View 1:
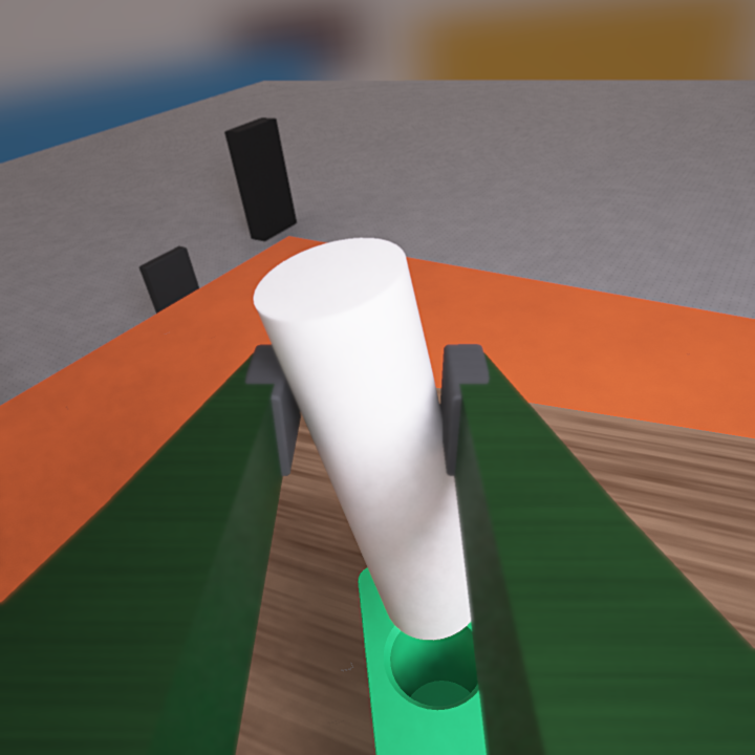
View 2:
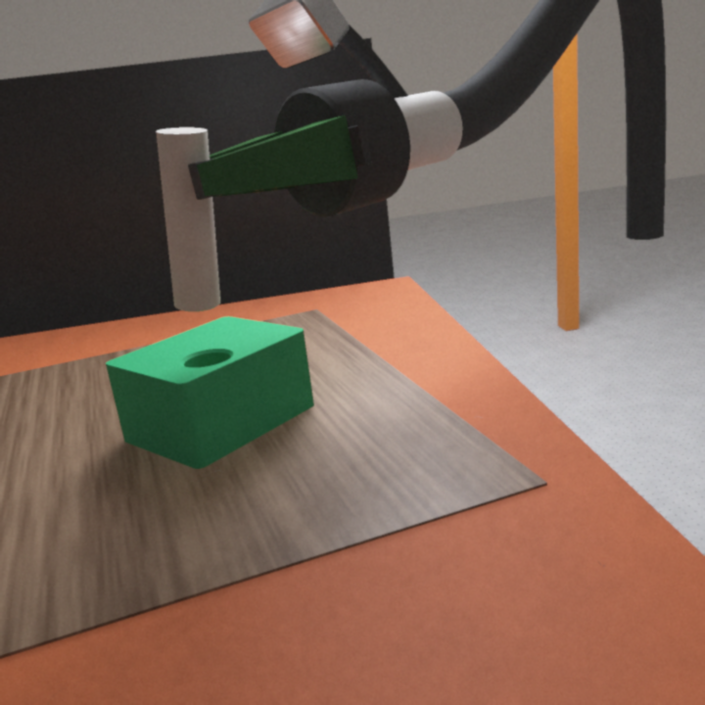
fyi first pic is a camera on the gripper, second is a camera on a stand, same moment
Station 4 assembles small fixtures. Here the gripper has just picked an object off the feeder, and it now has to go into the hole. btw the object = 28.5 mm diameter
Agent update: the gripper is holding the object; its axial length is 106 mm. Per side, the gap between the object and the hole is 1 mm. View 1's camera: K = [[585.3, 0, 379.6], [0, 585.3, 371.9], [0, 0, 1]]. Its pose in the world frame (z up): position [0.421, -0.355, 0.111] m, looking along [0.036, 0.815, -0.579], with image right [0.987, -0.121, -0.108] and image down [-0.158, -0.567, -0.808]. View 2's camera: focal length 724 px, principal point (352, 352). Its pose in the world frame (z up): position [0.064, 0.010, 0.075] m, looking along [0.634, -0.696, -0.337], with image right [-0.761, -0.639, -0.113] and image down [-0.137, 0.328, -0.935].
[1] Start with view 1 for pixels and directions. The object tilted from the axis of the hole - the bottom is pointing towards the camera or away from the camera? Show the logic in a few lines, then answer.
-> If it were straight, the object would be seen about 34° from end-on
It's seen about 32° from end-on
Its top leans 34 - 32 = 2° towards the camera, so its bottom points away from the camera
Final answer: away
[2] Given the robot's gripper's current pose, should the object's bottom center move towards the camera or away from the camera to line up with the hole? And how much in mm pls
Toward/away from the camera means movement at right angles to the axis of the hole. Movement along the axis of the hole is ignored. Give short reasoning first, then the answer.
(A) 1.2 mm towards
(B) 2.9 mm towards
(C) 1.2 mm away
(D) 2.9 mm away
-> View 1: bottom at (433, 593), hole at (436, 654)
View 2: bottom at (197, 304), hole at (206, 357)
Let g be the gap along the axis, d the offset away from view 1's camera, and s the offset to the right in view 1
s ≈ 0.8 mm
In view 1 it looks 15.9 mm out along the axis: 0.48 g + 0.88 d = 15.9
In view 2 it looks 34.0 mm out along the axis: 0.95 g - 0.16 d + 0.27 s = 34.0
Solving: g = 35.4 mm, d = -1.2 mm
Final answer: C
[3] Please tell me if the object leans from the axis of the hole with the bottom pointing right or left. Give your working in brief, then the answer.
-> Bottom at (433, 593)
50 mm back along its center line: (395, 479)
If it were straight, that would be at (421, 470)
The difference has a component of 26.5 px left
At about 4.19 px/mm, that's 26.5 / 4.19 = 6.3 mm
Its top leans asin(6.3 / 50) = 7° that way, so its bottom points right
Final answer: right
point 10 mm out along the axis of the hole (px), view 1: (434, 637)
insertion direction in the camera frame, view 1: [0.11, 0.81, 0.58]
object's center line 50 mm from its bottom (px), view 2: (190, 226)
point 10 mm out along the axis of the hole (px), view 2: (204, 343)
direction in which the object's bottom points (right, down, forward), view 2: [0.00, 0.92, 0.40]
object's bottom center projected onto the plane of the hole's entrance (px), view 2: (207, 357)
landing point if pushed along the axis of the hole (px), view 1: (439, 657)
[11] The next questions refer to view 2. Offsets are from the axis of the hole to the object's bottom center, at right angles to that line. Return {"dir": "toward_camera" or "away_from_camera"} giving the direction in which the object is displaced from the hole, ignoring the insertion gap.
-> {"dir": "away_from_camera"}
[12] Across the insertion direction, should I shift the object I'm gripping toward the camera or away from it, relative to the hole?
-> I should shift it toward the camera.
